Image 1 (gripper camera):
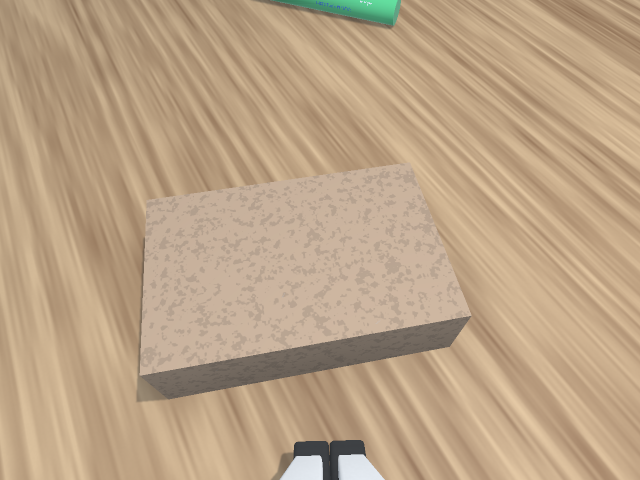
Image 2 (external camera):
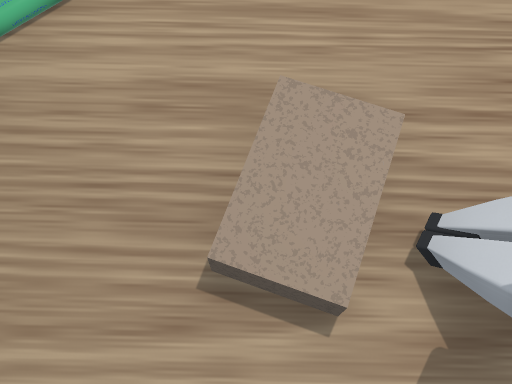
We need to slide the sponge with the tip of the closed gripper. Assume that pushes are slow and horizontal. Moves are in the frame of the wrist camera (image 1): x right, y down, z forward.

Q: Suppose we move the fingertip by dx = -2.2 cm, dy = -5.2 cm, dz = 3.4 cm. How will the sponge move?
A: It slides, and turns clockwise by about 20° (seen from above).

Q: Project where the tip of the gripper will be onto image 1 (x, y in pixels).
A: (266, 275)

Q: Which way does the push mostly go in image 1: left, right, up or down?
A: up

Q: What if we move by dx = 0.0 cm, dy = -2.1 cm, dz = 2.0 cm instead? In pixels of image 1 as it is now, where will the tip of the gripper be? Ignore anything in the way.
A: (328, 371)
